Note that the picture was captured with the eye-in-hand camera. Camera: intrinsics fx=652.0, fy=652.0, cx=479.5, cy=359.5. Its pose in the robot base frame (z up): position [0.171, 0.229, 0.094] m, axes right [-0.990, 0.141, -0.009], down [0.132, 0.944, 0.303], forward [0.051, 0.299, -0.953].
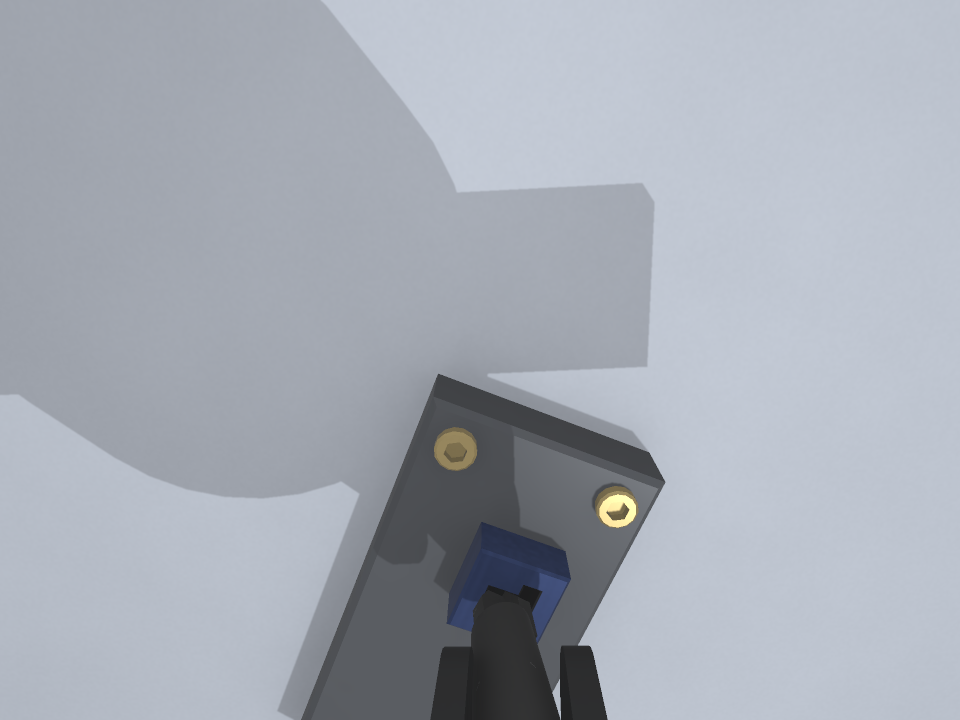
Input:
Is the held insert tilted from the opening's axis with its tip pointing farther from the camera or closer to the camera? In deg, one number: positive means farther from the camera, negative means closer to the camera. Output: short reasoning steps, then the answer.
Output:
If it were straight, the held insert would be seen about 38° from end-on
It's seen about 34° from end-on
Its tail end leans 38 - 34 = 4° closer to the camera, so its tip points farther from the camera
Answer: +4

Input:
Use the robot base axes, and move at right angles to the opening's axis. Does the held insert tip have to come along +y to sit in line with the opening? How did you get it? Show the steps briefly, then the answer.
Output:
Move right ≈ 1.7 mm, along [-0.99, 0.10, 0.00]
Move farther from the camera ≈ 1.3 mm, along [0.10, 0.99, 0.00]
y: 1.7 × 0.1 + 1.3 × 0.99 = 1.5 mm
Answer: Yes

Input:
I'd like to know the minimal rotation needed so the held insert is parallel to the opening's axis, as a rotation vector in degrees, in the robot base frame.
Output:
[-3, 5, 0]

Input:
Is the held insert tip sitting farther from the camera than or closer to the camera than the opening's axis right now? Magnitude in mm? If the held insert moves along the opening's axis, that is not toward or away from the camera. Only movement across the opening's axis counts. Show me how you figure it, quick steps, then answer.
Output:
Tip at (495, 598), opening at (508, 603)
Gap along the axis ≈ 0.3 mm
Pushed straight in, it lands at (495, 596)
Its miss has a component of 7.7 px closer to the camera
Scale that way ≈ 6.09 px/mm
Offset = 7.7 / 6.09 = 1.3 mm
Answer: Closer, 1.3 mm

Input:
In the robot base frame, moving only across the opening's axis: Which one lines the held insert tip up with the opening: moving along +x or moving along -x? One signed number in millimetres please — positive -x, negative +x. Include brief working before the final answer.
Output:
Move right ≈ 1.7 mm, along [-0.99, 0.10, 0.00]
Move farther from the camera ≈ 1.3 mm, along [0.10, 0.99, 0.00]
x: 1.7 × -0.99 + 1.3 × 0.1 = -1.6 mm
Answer: +1.6

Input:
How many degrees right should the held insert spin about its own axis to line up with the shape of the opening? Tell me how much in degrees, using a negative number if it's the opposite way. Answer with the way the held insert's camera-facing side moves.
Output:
-7

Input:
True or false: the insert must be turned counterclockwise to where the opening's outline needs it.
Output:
True

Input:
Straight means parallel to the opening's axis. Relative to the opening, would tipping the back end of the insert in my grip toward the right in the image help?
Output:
No

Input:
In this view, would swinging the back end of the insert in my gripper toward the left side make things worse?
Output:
No

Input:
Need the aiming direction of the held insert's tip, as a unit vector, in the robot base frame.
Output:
[0.08, 0.06, -0.99]

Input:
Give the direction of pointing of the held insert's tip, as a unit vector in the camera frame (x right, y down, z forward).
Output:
[-0.07, -0.23, 0.97]
